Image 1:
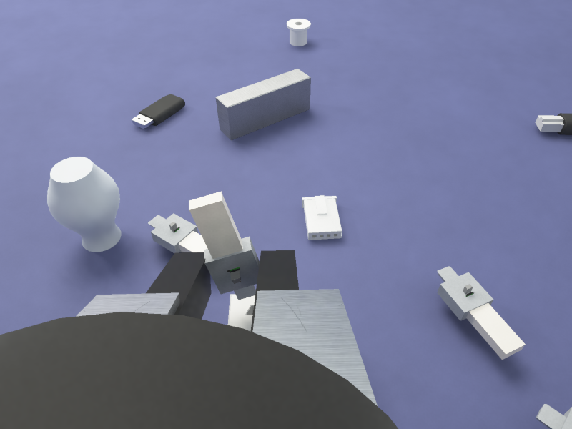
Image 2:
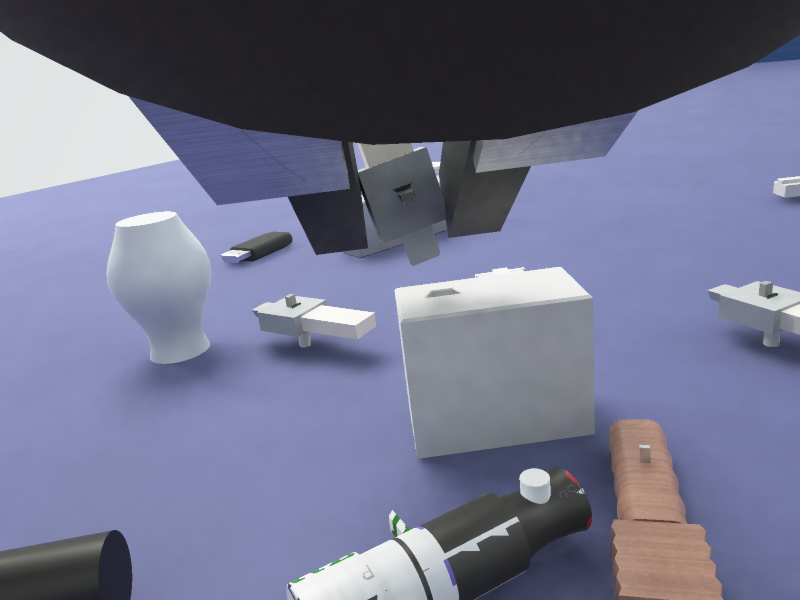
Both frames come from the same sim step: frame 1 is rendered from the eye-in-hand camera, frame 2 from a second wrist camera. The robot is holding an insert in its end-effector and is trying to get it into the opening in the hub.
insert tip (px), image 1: (247, 294)
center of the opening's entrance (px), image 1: (257, 309)
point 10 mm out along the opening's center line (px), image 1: (256, 295)
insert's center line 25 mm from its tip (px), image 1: (228, 252)
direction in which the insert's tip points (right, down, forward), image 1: [0.22, 0.74, 0.64]
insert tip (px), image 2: (424, 259)
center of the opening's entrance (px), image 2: (443, 292)
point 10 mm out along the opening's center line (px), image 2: (439, 255)
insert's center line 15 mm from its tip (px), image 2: (405, 204)
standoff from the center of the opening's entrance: 8.8 mm
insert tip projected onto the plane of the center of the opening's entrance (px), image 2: (428, 292)
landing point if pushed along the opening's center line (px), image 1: (249, 306)

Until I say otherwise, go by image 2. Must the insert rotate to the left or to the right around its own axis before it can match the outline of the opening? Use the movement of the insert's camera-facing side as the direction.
left

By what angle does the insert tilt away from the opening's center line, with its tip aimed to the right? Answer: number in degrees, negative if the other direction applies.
+12.9

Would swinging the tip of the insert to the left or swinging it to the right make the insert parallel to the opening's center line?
left

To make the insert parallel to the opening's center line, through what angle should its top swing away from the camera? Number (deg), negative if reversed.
-3.4

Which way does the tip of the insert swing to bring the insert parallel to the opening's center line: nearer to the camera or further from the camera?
further

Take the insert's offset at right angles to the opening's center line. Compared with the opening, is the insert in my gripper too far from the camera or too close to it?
It's too far from the camera.

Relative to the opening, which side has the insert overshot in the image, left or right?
Left

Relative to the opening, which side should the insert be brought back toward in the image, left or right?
Right

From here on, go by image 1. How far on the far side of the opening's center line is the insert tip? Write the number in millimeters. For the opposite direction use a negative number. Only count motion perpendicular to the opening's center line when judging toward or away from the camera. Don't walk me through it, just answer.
+2.0

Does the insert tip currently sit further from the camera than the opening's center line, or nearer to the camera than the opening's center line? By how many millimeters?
further, 2.0 mm
